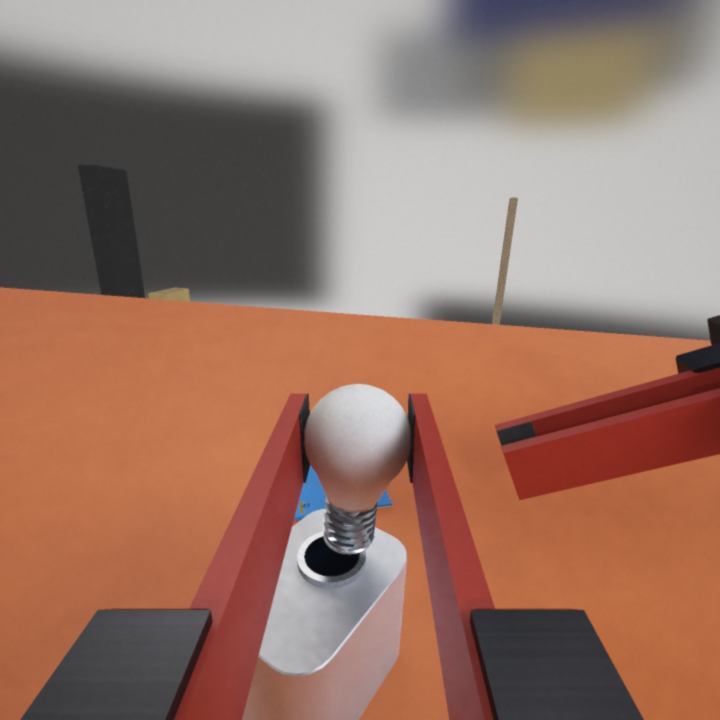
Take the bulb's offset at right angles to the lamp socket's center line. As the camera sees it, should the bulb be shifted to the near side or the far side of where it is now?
the near side
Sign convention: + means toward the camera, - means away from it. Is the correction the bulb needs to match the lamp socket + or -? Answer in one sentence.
The correction is +.
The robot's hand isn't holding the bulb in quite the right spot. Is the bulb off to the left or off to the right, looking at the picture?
It's off to the right.
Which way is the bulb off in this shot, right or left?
It's off to the right.
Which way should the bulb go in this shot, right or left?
It should go left.
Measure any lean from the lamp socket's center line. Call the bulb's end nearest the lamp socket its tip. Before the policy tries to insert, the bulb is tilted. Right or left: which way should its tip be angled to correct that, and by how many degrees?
Right, 4 degrees
